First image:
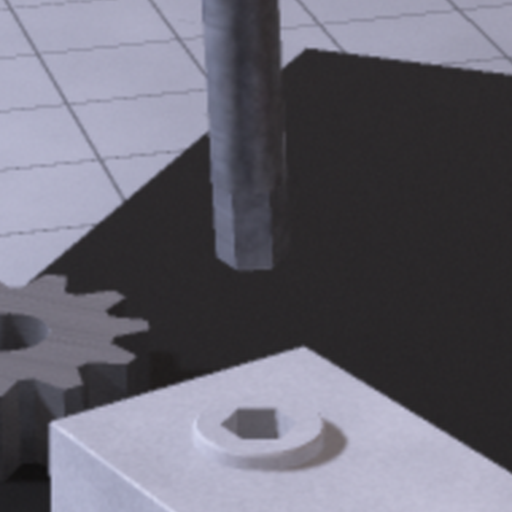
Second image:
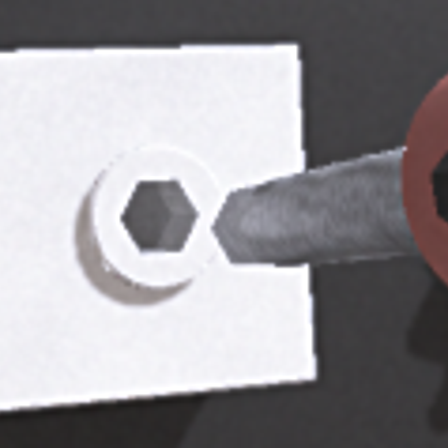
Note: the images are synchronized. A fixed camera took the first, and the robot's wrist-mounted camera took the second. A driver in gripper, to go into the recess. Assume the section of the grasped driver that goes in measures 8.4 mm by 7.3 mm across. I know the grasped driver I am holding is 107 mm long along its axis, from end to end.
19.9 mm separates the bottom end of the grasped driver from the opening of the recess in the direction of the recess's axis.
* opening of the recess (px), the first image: [259, 423]
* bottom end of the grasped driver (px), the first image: [253, 257]
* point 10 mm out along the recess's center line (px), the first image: [260, 347]
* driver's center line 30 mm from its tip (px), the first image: [240, 13]
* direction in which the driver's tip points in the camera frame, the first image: [0.13, 0.85, 0.51]
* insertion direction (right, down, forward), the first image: [0.07, 0.87, 0.49]
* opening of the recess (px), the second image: [159, 217]
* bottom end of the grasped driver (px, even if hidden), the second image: [249, 228]
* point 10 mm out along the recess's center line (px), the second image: [187, 218]
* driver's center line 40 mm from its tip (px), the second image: [417, 199]
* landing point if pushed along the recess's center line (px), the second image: [187, 225]
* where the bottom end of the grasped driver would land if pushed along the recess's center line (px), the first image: [251, 411]
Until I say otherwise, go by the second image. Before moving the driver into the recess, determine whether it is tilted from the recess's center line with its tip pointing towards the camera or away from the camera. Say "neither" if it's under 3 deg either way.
neither
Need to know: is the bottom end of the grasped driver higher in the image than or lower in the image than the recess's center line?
lower
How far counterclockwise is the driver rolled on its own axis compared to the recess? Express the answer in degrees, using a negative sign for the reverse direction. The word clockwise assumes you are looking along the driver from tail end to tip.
-3
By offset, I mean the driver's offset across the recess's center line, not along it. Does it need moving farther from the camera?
No.
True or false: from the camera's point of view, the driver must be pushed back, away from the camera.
False
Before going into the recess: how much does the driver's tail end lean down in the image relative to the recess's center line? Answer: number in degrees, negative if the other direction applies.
-4
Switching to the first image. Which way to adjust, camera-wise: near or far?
Near.
